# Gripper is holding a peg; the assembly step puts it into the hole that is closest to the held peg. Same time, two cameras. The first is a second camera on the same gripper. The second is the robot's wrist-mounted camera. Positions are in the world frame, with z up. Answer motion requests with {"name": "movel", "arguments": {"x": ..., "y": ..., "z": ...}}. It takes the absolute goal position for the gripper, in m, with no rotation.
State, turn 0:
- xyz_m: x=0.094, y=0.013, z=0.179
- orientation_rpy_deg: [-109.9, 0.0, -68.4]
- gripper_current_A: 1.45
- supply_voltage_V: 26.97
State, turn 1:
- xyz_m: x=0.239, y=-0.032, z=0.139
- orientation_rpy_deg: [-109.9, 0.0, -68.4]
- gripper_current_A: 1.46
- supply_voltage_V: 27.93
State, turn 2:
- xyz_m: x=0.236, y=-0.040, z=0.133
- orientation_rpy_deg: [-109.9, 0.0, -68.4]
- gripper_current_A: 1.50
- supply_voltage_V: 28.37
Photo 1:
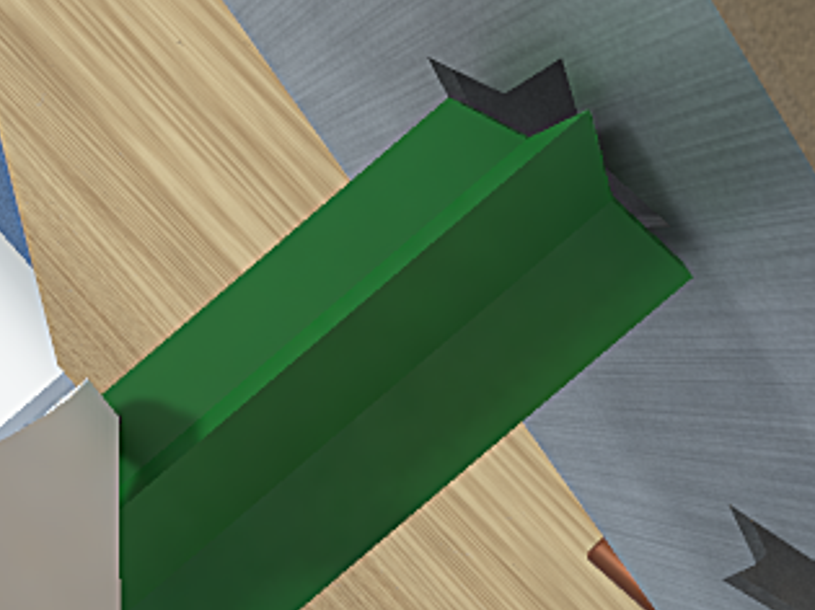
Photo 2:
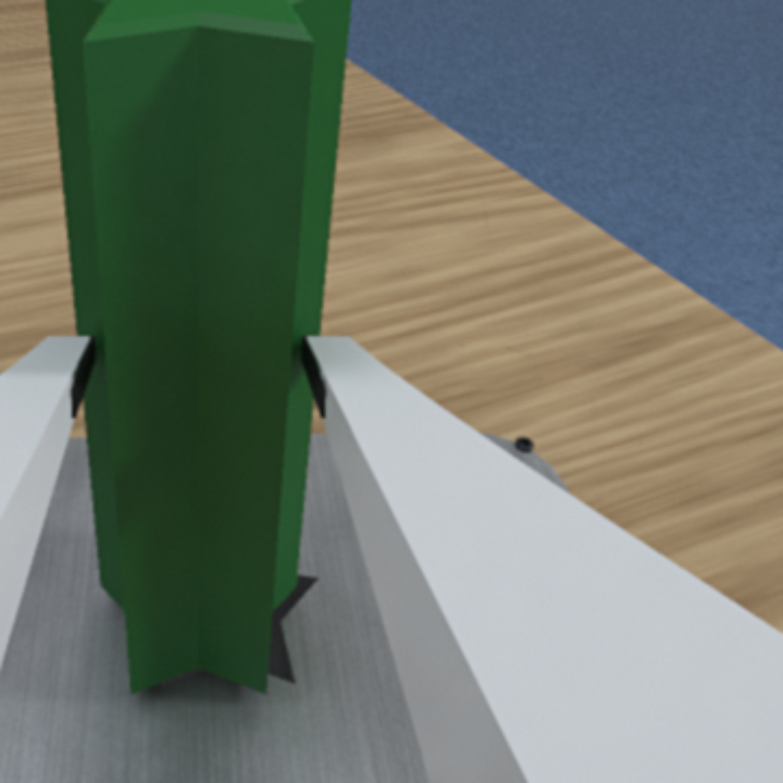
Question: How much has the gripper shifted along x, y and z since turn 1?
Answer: x=-0.003, y=-0.008, z=-0.006
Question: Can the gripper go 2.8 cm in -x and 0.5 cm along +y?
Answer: {"name": "movel", "arguments": {"x": 0.208, "y": -0.035, "z": 0.133}}
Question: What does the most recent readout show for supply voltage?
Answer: 28.37 V
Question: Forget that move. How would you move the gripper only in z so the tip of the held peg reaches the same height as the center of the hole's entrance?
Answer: {"name": "movel", "arguments": {"x": 0.236, "y": -0.040, "z": 0.131}}
